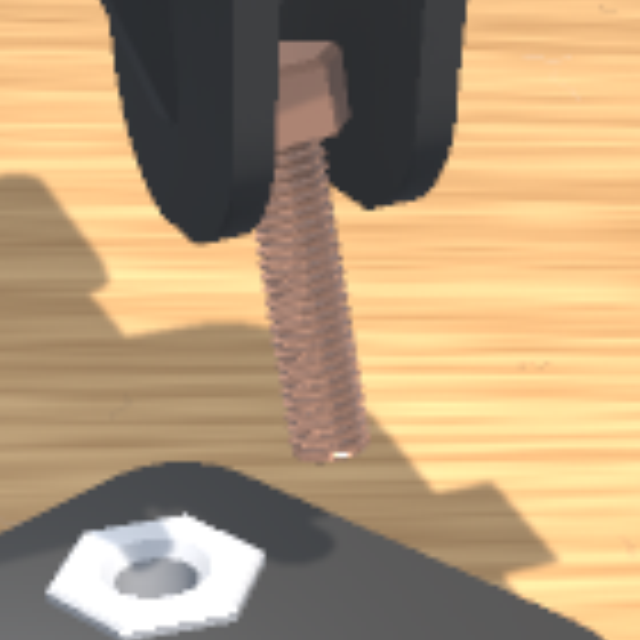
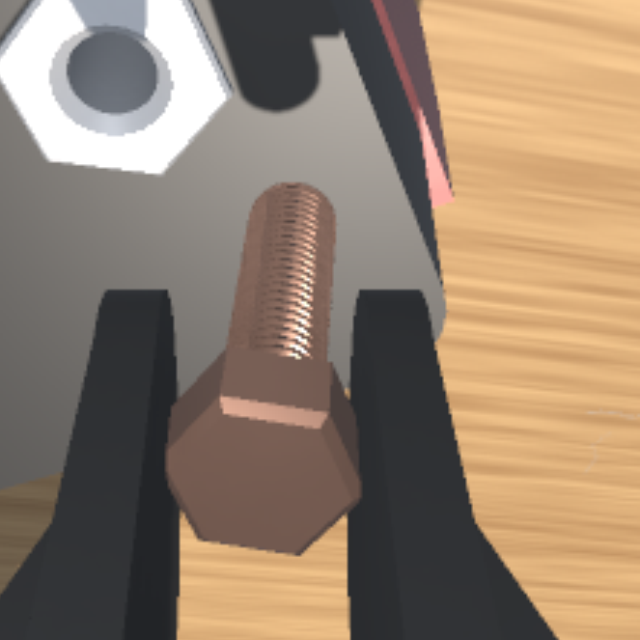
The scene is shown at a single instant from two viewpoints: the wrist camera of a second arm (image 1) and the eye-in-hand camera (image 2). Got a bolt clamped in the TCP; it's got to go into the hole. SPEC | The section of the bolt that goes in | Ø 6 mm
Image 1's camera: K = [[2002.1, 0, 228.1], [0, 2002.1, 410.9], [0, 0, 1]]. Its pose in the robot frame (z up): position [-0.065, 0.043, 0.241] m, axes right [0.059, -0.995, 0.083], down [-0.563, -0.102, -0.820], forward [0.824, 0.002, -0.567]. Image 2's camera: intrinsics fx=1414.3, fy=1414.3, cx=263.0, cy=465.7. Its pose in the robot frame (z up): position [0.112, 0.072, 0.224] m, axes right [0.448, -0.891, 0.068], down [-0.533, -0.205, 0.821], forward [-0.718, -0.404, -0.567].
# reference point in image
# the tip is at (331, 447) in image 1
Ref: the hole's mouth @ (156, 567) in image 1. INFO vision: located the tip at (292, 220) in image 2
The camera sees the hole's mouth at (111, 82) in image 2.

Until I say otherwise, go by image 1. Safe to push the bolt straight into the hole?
Not yet. Swing the bolt's rear end 7° to the right and 6° toward the viewer, pivoting on its tip. Shift the bolt 13.3 mm to the left. Then slide it straight in.
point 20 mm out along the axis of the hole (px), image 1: (137, 323)
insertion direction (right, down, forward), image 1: [0.05, 0.89, 0.45]
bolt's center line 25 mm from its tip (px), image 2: (265, 442)
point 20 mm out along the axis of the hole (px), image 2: (85, 260)
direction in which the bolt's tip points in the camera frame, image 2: [0.07, -0.60, 0.79]
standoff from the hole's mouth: 9.3 mm
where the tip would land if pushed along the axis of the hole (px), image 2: (290, 143)
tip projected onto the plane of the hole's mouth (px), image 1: (334, 557)

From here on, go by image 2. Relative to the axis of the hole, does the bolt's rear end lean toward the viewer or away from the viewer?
toward

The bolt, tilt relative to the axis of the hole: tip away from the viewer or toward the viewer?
away
